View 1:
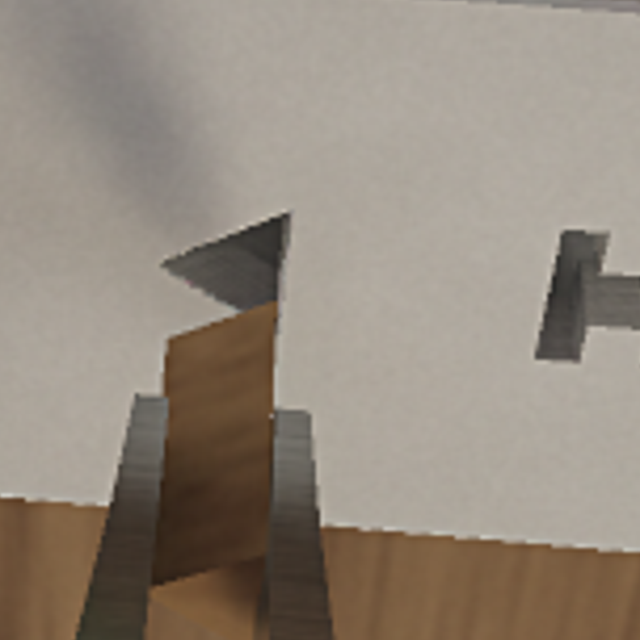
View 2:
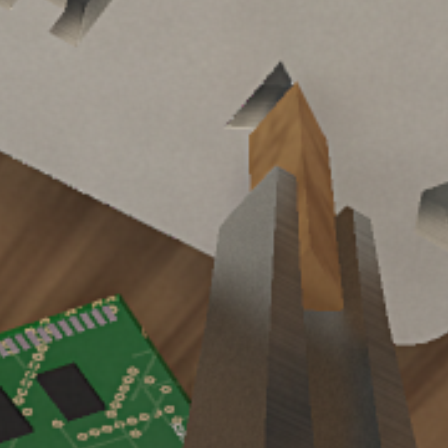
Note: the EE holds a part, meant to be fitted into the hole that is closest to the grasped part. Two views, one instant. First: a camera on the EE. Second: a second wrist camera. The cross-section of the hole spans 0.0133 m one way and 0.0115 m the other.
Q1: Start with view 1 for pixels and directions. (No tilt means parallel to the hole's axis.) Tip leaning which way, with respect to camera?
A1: Toward the camera.

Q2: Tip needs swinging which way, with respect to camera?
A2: Away from the camera.

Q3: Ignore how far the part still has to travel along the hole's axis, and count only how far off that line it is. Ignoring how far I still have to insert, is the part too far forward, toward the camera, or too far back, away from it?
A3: It's too far back.

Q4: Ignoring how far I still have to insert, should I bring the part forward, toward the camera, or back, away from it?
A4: I should bring it forward.

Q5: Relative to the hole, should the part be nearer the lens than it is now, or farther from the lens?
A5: Nearer
